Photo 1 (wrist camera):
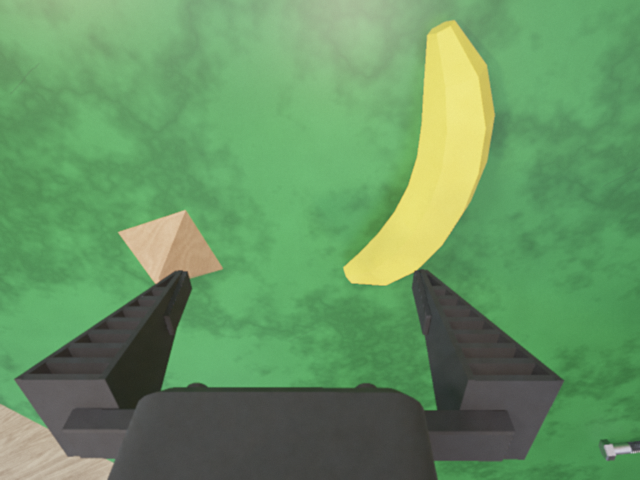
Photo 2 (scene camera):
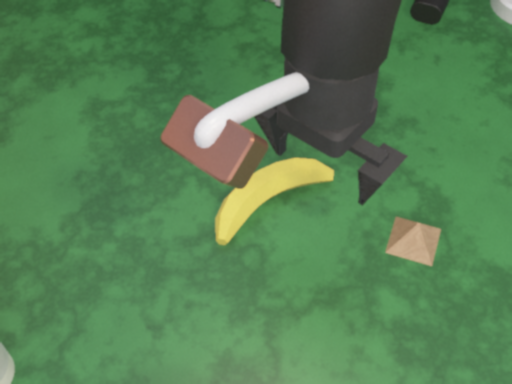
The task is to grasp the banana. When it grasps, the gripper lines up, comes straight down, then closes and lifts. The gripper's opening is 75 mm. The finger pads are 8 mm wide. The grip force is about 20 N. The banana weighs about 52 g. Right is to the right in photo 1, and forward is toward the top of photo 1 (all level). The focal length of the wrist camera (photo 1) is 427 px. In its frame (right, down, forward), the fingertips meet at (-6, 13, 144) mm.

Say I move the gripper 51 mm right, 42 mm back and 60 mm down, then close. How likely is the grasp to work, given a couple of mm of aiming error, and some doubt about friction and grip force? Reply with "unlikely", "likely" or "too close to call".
too close to call

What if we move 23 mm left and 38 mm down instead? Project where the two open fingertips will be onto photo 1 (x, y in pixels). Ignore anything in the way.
(158, 218) and (340, 217)

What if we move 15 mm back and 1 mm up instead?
(196, 313) and (407, 313)
